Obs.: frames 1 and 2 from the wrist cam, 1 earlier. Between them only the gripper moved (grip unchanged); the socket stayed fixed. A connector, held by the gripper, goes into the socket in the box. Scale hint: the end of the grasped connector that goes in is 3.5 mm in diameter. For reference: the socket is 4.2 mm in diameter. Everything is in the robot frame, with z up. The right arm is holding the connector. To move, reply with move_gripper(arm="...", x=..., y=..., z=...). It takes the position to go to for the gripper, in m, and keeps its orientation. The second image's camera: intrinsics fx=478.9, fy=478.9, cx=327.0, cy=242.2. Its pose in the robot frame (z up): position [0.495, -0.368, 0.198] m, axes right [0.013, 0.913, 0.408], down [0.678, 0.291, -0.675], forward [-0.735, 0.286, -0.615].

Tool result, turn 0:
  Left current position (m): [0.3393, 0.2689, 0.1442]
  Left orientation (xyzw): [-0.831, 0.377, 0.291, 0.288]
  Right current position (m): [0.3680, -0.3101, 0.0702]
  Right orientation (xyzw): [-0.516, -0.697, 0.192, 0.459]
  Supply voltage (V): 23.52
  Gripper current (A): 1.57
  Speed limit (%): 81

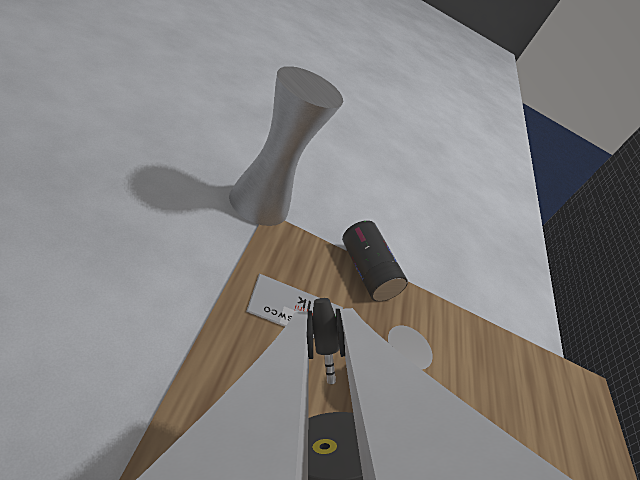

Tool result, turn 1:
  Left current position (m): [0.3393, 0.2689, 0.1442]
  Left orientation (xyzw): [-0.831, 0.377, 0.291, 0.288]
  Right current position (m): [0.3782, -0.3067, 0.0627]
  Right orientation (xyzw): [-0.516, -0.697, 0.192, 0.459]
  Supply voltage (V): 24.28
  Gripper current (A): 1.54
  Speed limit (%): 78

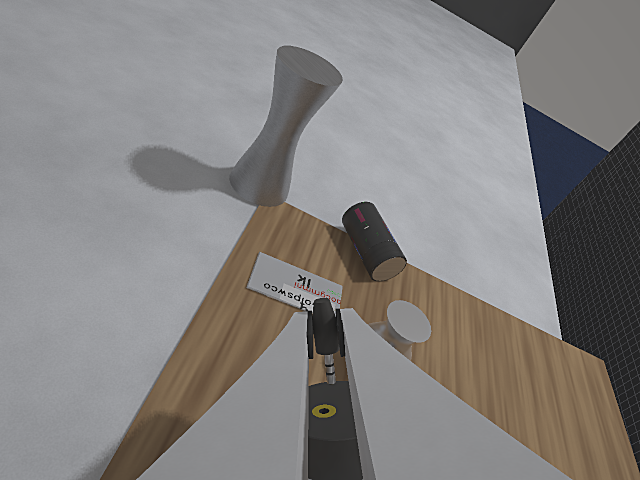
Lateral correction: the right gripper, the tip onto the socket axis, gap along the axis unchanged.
move_gripper(arm="right", x=0.3807, y=-0.3104, z=0.0626)
